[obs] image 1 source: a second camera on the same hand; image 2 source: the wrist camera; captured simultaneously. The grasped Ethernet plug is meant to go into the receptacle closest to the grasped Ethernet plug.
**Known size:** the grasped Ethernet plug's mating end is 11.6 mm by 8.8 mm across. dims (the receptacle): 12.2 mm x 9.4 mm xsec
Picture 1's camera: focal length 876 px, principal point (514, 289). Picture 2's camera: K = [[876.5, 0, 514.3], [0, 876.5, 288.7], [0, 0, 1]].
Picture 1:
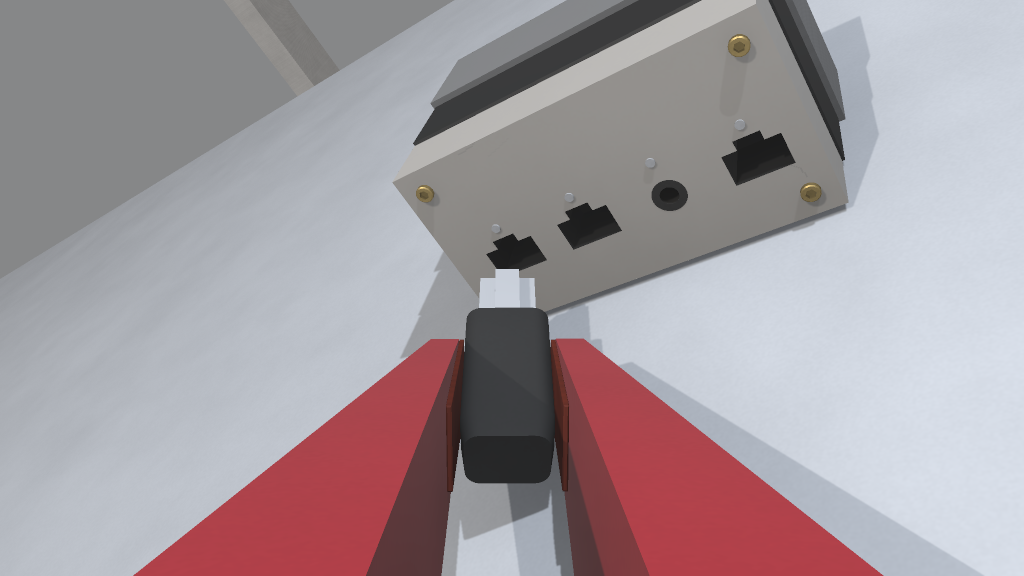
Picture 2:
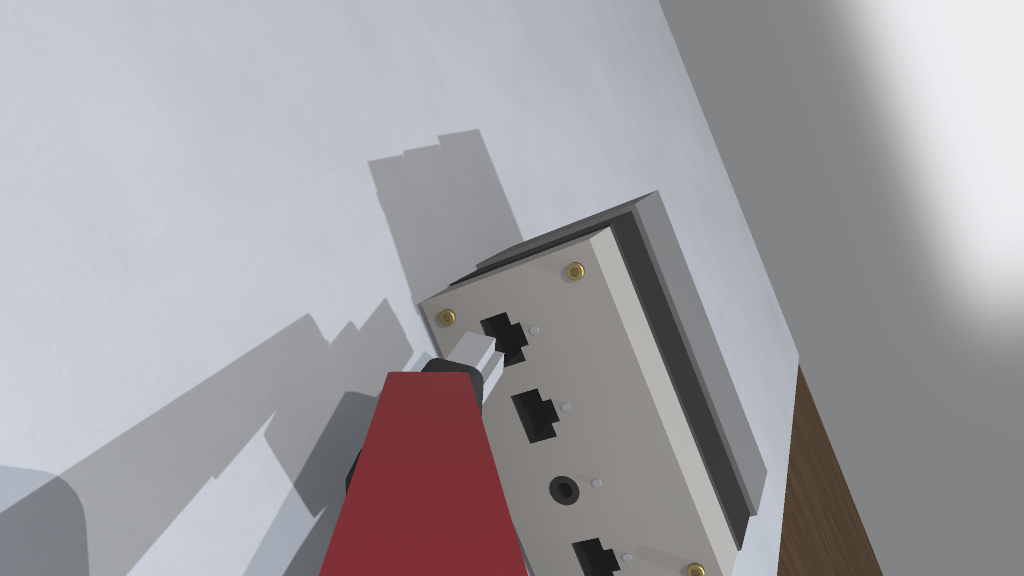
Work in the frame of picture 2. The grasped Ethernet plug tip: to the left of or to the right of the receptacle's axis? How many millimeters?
left, 0.7 mm
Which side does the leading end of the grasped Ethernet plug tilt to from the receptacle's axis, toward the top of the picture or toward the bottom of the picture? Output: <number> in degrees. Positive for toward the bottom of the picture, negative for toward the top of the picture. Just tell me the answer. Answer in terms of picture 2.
-13
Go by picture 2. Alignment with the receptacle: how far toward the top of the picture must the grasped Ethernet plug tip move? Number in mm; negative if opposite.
0.3
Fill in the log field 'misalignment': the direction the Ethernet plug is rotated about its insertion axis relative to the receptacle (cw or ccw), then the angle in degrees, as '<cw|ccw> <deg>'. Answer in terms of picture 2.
cw 32
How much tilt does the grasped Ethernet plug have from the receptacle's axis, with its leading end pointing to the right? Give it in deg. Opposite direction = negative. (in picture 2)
-2
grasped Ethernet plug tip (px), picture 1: (507, 289)
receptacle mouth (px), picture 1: (516, 257)
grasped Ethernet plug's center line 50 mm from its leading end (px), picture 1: (507, 454)
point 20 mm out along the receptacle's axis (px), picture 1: (496, 312)
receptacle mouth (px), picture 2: (502, 340)
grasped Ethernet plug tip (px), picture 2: (480, 356)
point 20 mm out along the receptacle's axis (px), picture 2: (467, 367)
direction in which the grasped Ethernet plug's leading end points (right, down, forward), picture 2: [0.31, -0.45, 0.84]
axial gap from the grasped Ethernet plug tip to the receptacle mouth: 11.3 mm
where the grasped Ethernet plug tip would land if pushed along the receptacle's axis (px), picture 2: (499, 341)
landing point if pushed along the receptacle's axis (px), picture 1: (518, 259)
